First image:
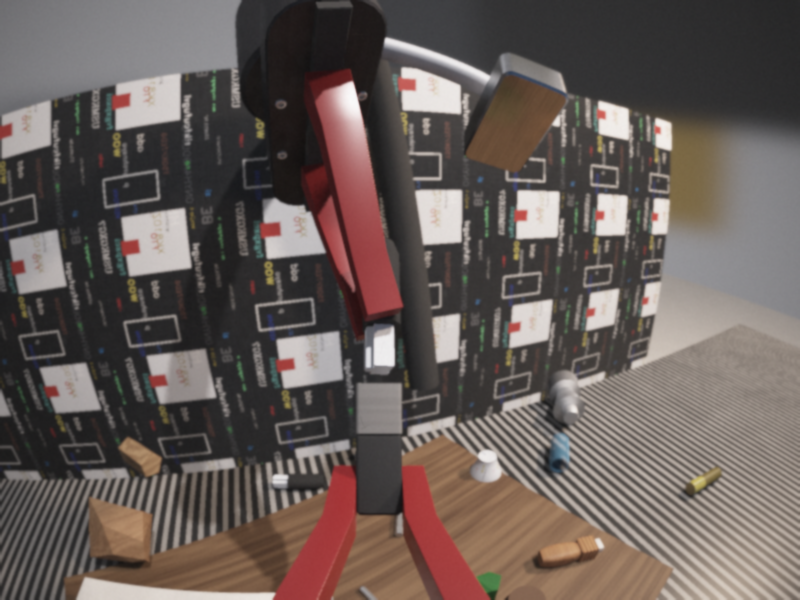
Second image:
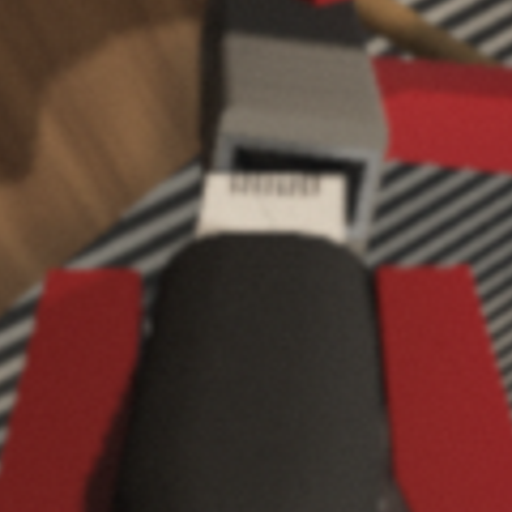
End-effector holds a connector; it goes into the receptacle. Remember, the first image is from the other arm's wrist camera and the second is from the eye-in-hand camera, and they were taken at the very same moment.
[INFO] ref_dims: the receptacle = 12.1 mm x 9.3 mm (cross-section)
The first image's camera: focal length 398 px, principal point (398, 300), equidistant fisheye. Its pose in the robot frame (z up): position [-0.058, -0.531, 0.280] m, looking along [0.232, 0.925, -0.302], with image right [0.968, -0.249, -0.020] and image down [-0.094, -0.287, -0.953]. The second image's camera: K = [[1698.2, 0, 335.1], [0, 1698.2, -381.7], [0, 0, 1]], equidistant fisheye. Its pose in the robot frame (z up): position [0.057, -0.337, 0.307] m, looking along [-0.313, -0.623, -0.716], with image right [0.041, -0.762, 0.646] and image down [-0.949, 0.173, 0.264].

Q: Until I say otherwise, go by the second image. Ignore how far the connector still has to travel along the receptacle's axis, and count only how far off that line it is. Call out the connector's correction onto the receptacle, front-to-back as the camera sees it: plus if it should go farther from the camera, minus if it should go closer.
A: +1.4 mm

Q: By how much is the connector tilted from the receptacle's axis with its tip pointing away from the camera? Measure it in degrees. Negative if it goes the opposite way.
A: 1

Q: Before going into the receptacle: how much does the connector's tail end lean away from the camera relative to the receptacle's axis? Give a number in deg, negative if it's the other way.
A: -1

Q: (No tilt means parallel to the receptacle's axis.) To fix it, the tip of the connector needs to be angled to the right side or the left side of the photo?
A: It needs to be angled to the left side.

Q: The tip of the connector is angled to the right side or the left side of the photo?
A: It is angled to the right side.

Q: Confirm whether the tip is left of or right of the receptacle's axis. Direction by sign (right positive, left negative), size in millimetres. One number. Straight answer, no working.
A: -1.8

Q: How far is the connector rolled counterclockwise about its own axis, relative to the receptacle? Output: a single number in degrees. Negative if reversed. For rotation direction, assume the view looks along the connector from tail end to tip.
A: 9
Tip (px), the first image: (381, 370)
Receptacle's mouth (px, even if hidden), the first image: (378, 386)
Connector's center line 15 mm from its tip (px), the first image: (381, 329)
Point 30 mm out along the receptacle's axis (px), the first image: (379, 301)
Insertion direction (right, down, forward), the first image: [0.01, 0.95, -0.33]
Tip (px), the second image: (276, 207)
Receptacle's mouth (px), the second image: (294, 187)
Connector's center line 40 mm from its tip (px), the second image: (248, 488)
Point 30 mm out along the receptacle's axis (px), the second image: (320, 375)
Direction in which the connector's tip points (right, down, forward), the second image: [0.02, -0.15, 0.99]
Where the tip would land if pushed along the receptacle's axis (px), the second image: (272, 176)
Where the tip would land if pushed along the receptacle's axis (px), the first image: (381, 386)

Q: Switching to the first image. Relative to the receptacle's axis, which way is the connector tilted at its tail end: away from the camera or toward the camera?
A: Away
